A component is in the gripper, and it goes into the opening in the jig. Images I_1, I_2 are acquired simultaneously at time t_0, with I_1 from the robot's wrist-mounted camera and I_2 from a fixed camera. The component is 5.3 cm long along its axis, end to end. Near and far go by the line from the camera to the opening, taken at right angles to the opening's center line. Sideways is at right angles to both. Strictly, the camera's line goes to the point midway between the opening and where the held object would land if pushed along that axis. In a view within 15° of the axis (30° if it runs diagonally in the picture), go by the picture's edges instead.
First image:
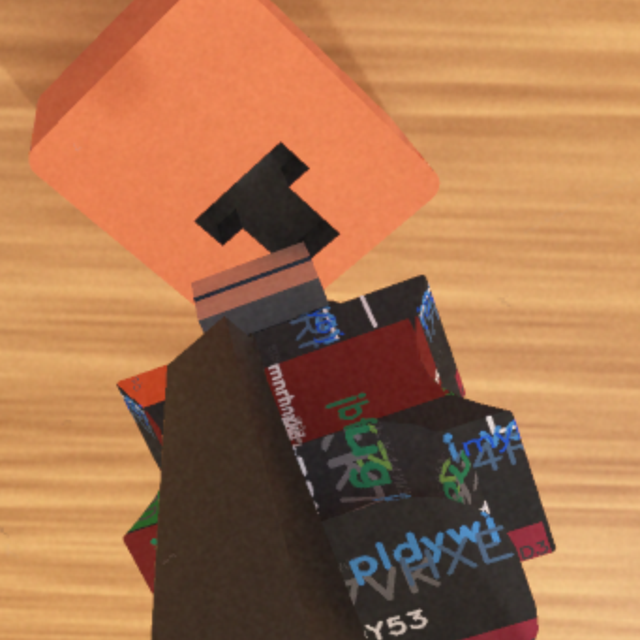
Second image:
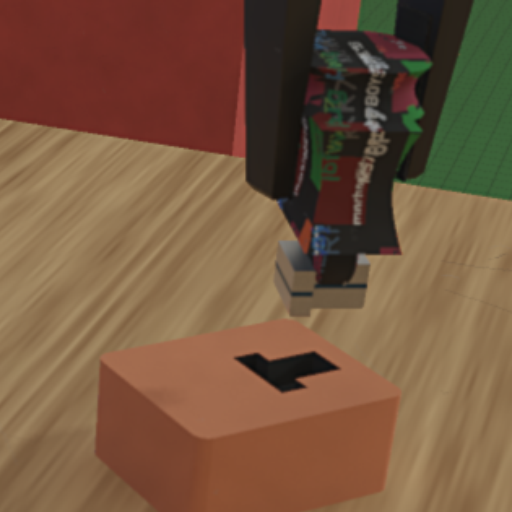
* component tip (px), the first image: (265, 306)
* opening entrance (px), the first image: (277, 218)
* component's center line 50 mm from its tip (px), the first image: (356, 595)
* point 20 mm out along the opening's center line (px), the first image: (303, 283)
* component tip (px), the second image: (319, 301)
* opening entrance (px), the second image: (292, 367)
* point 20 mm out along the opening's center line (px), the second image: (303, 284)
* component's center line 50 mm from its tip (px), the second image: (352, 67)
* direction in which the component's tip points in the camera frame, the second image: [-0.05, 0.83, 0.55]
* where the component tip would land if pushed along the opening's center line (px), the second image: (309, 380)
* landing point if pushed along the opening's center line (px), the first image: (245, 243)
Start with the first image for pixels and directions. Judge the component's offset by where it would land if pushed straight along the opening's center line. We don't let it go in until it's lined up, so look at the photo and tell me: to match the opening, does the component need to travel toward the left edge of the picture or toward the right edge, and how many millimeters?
Toward the right edge, 6 mm
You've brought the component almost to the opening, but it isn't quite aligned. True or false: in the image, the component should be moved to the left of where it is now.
False
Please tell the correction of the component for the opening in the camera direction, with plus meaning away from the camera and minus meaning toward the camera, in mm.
-3 mm
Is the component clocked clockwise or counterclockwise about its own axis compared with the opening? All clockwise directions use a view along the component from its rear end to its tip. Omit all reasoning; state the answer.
clockwise
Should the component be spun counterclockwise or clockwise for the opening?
Counterclockwise
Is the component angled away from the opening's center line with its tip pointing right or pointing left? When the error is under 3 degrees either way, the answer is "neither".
neither
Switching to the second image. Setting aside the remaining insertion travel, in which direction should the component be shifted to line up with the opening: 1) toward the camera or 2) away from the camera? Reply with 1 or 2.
2
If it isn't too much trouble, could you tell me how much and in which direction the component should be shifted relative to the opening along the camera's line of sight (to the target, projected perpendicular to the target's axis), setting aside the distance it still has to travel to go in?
6 mm away from the camera
